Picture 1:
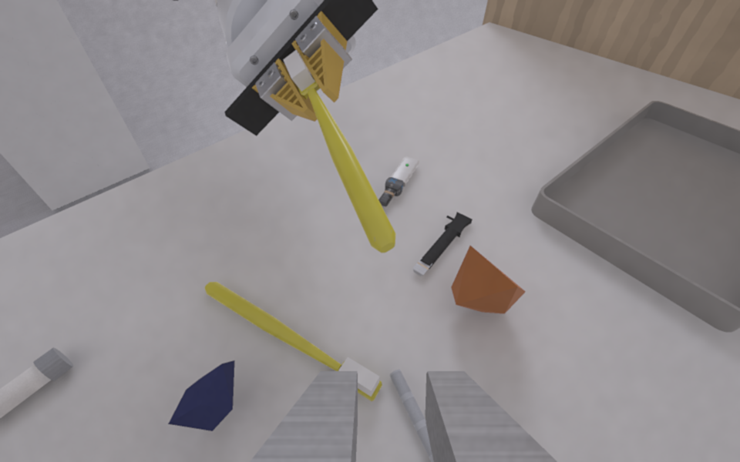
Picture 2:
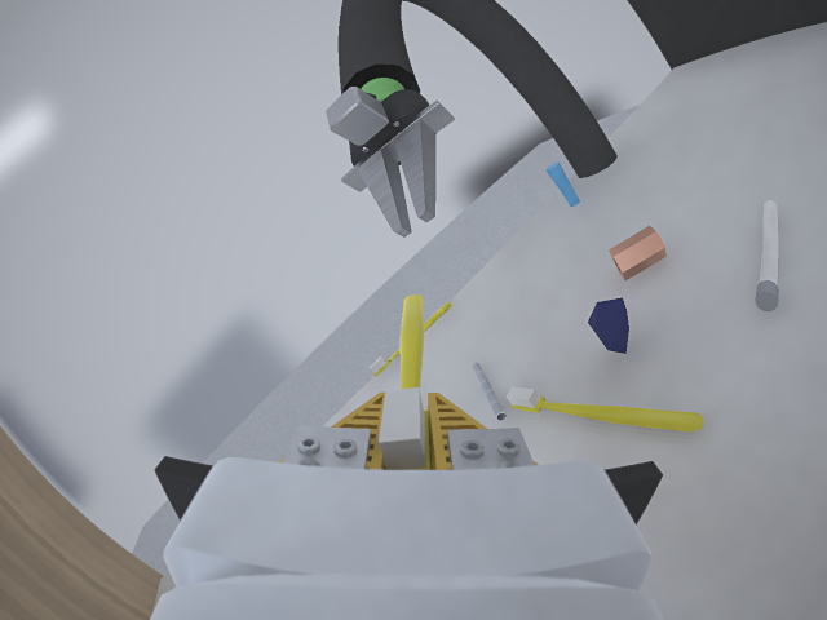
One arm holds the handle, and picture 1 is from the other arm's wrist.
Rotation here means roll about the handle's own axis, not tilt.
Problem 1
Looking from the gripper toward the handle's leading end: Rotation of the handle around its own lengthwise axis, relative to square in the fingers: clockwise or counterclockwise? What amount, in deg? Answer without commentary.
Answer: counterclockwise, 10°

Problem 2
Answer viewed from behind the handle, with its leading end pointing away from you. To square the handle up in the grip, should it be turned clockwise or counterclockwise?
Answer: clockwise

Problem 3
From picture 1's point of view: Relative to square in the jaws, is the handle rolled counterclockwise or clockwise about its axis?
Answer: clockwise
